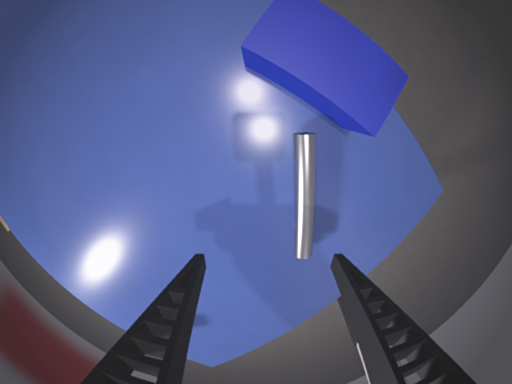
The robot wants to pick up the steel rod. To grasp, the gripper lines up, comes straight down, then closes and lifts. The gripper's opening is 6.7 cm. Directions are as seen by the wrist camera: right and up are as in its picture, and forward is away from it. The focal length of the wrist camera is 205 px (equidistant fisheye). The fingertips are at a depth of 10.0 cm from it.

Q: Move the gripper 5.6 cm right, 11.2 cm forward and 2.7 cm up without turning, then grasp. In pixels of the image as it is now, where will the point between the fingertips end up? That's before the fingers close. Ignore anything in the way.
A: (314, 200)

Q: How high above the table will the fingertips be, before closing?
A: 0.8 cm

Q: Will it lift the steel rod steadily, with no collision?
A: Yes.
